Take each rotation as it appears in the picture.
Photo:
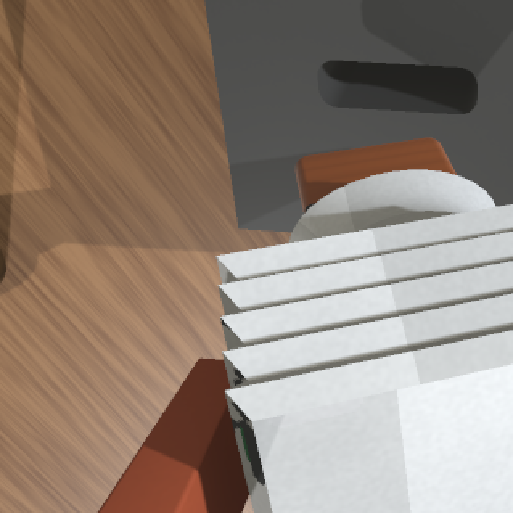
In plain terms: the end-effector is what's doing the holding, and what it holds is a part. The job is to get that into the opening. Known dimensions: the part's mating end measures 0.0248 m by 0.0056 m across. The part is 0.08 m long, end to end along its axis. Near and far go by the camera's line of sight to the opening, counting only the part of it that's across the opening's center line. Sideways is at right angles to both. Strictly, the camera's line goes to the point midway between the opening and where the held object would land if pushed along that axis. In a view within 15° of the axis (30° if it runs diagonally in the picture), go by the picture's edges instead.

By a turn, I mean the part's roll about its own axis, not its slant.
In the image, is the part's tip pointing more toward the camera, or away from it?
Away
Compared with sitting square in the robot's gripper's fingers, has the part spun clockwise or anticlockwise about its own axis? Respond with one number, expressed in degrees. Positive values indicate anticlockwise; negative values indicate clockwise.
+3
